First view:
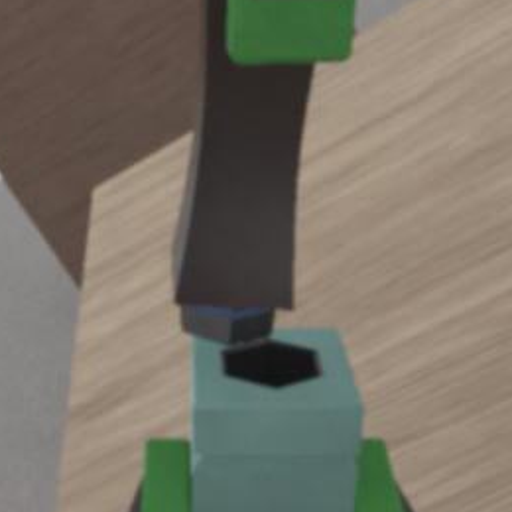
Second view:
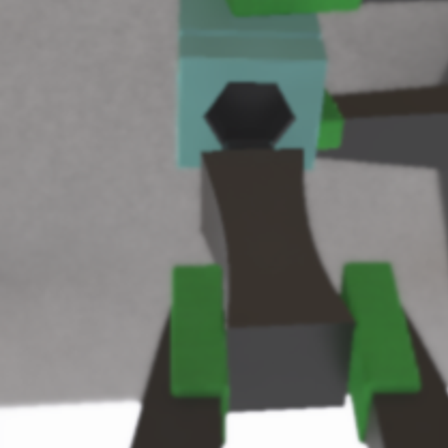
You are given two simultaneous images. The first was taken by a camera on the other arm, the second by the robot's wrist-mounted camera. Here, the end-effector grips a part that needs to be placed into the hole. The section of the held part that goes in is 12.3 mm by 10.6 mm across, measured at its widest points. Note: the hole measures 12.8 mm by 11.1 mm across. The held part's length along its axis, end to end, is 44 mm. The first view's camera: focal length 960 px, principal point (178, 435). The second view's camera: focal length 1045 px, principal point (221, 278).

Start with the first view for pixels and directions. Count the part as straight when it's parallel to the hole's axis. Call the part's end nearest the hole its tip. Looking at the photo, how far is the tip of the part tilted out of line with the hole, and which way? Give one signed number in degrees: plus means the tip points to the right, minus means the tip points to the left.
-4°
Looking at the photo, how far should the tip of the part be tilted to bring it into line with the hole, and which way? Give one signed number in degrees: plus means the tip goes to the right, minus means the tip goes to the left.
4°
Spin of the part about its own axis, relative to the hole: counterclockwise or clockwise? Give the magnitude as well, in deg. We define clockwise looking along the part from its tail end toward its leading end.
counterclockwise, 2°
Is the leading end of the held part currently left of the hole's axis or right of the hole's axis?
left
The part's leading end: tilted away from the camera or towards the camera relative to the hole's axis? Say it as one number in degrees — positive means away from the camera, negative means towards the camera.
3
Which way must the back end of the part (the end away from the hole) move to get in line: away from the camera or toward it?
Away from the camera
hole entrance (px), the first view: (271, 362)
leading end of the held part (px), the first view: (224, 323)
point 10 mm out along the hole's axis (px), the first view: (275, 284)
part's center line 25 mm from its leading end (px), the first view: (248, 106)
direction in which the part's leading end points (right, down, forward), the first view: [-0.07, 0.83, 0.56]
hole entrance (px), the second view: (249, 117)
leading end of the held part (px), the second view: (246, 169)
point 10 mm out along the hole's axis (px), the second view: (253, 156)
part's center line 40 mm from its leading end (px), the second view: (283, 348)
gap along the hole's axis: 0.0050 m
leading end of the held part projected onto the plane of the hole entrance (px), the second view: (244, 150)
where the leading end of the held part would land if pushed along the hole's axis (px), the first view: (223, 361)
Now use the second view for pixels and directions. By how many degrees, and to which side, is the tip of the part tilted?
3° to the left
